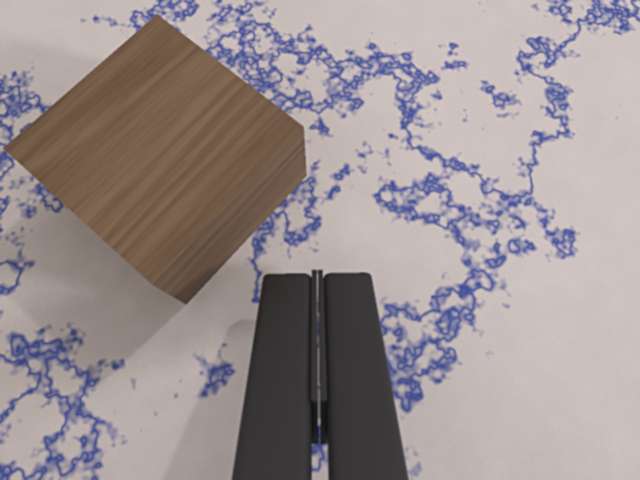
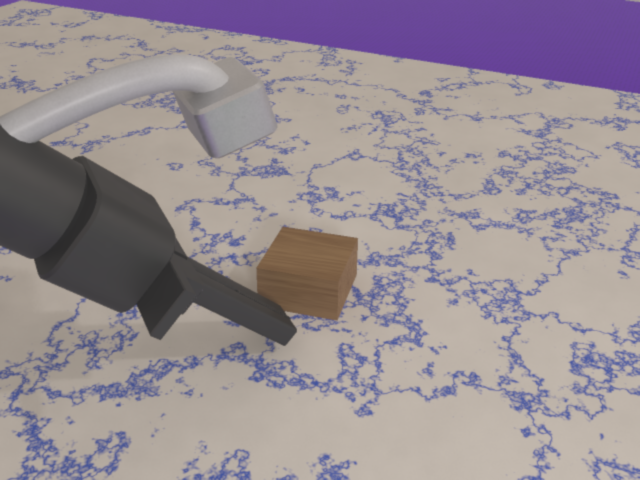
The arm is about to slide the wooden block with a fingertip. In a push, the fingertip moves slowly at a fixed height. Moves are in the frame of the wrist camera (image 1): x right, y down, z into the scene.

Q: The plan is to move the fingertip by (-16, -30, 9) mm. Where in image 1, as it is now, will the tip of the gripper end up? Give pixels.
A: (253, 165)

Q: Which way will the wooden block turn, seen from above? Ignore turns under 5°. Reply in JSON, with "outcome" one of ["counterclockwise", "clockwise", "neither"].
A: {"outcome": "counterclockwise"}
